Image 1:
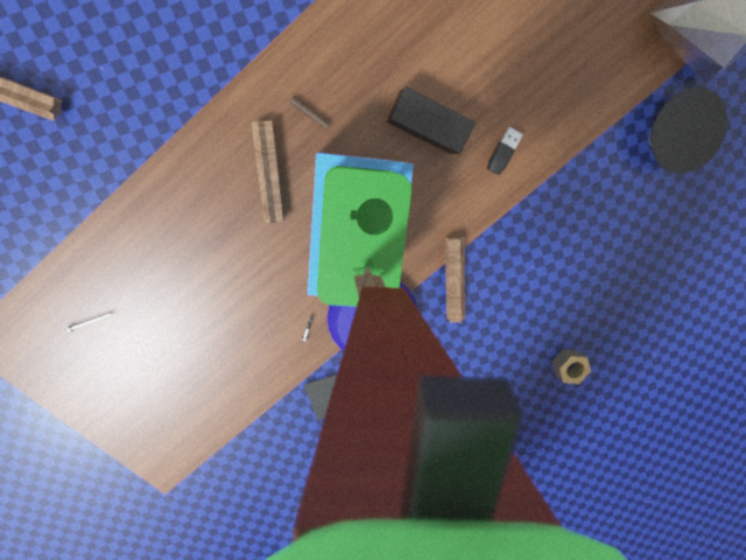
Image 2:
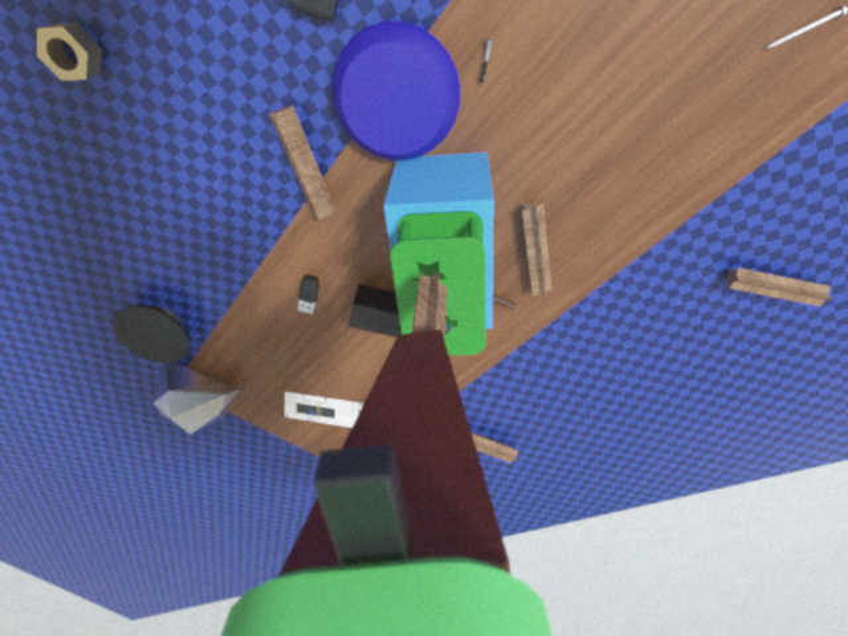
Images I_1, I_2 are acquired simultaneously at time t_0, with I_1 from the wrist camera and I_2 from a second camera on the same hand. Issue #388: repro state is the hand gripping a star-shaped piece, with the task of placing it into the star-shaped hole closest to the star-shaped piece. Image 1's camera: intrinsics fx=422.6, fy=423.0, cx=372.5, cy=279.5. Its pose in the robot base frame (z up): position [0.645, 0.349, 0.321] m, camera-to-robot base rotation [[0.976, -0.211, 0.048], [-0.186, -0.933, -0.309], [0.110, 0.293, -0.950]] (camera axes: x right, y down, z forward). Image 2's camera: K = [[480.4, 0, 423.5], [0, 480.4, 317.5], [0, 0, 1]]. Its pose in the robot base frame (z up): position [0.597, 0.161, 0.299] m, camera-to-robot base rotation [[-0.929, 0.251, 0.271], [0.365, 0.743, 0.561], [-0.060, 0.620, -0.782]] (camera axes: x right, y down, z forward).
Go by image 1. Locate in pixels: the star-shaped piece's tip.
(367, 280)
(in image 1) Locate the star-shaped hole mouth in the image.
(368, 274)
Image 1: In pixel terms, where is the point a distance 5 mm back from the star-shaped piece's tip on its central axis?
(368, 283)
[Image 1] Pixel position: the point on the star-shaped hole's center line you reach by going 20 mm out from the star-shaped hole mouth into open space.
(372, 285)
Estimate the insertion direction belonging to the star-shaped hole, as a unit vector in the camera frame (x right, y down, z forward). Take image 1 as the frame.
[-0.11, -0.29, 0.95]
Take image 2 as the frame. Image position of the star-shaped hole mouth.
(429, 274)
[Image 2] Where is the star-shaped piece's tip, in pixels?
(431, 284)
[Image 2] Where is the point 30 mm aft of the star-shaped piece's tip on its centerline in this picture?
(428, 323)
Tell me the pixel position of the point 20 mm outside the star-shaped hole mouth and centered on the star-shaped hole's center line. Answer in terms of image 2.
(426, 297)
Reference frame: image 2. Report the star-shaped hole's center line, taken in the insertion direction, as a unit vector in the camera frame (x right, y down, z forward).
[0.06, -0.62, 0.78]
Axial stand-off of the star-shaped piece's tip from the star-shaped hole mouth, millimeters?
9.9 mm
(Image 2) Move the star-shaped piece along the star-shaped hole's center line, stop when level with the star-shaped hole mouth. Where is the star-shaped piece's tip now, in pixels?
(432, 273)
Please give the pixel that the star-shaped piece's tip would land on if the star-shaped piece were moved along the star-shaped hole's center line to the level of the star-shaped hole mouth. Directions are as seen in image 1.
(365, 275)
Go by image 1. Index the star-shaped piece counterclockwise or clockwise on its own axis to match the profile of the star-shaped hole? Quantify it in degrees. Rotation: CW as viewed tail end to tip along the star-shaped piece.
clockwise, 3 degrees
